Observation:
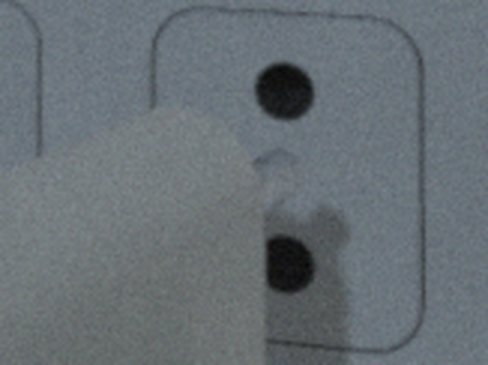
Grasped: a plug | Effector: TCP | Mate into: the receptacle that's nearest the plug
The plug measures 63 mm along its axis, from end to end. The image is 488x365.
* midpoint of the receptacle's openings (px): [284, 178]
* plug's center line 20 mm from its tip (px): [184, 346]
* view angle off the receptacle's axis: 18 degrees
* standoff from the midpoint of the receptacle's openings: 30 mm
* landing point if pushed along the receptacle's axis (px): [302, 175]

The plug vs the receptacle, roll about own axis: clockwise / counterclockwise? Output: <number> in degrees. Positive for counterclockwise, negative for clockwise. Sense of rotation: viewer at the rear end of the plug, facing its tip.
1

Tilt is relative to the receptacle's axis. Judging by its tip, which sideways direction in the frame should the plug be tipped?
Left

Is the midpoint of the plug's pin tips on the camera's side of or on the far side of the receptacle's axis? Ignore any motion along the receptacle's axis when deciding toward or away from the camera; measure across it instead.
camera's side

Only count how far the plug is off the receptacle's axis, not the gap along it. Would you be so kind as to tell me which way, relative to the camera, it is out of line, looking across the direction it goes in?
Toward the camera
